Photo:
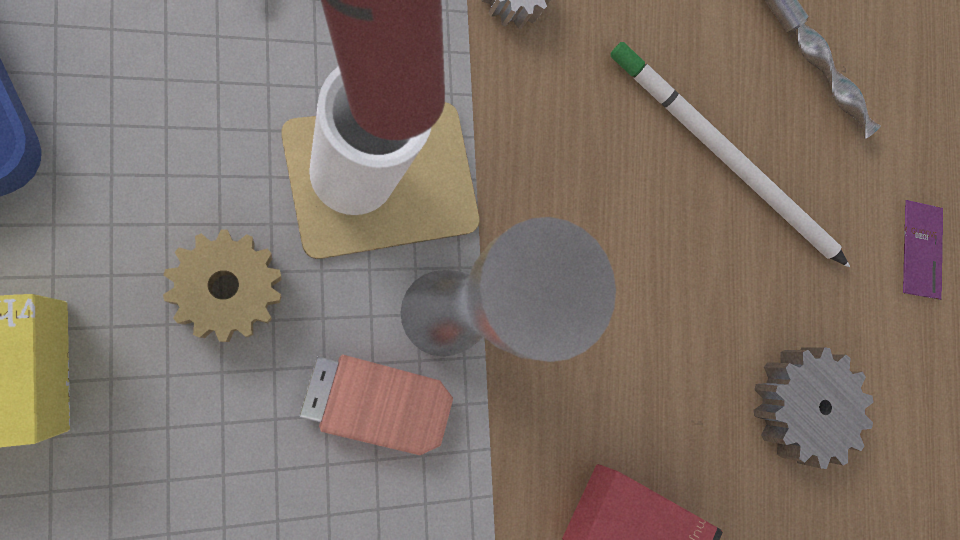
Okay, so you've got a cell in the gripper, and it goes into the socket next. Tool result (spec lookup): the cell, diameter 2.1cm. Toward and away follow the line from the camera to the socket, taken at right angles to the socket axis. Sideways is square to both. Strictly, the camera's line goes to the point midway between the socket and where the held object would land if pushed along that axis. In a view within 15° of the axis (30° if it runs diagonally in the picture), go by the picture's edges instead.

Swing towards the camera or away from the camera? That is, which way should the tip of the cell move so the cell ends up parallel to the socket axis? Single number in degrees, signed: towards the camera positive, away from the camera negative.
-8.2
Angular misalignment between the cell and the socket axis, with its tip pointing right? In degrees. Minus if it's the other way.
+17.6
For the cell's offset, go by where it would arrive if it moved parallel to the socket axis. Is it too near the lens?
Yes
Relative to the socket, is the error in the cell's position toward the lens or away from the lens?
Toward the lens
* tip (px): (397, 99)
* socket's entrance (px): (376, 111)
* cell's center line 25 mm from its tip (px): (385, 21)
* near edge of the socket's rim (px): (361, 149)
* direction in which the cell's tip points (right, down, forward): [-0.03, 0.34, 0.94]
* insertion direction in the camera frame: [-0.27, 0.11, 0.96]
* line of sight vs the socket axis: 20.6°
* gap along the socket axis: 0.0245 m
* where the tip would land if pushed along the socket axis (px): (382, 133)
